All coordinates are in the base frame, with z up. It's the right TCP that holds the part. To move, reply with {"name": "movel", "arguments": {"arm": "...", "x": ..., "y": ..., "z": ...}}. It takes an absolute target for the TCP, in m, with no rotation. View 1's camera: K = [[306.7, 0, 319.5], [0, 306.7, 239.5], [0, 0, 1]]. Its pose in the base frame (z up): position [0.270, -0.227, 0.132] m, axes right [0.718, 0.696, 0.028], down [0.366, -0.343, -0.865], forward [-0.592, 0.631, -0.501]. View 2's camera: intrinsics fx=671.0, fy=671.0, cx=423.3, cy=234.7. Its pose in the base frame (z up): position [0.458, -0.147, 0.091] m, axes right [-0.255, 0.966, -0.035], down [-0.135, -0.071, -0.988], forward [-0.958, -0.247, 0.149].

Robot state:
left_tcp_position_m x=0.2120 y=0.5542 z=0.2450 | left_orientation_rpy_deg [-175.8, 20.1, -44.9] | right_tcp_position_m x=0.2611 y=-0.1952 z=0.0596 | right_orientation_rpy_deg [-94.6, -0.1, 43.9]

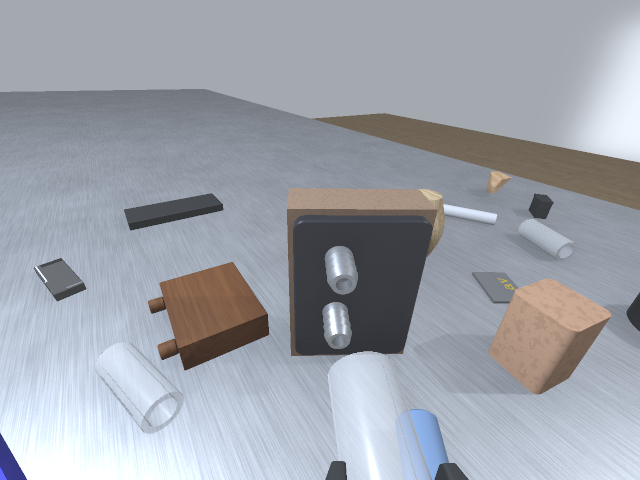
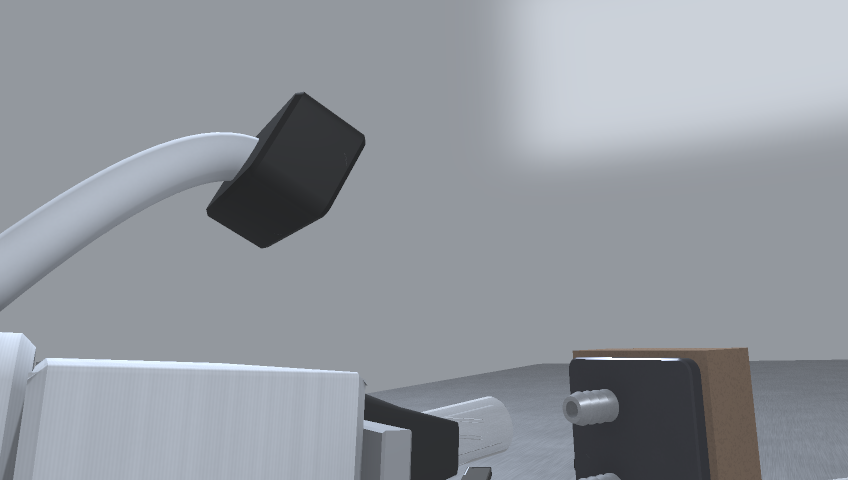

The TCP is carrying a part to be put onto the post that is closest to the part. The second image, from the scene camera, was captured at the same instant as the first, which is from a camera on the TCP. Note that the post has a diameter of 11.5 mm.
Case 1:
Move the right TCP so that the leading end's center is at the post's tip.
{"name": "movel", "arguments": {"arm": "right", "x": 0.2359, "y": -0.1724, "z": 0.0611}}

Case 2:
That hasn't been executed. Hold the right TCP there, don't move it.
{"name": "movel", "arguments": {"arm": "right", "x": 0.2611, "y": -0.1952, "z": 0.0596}}
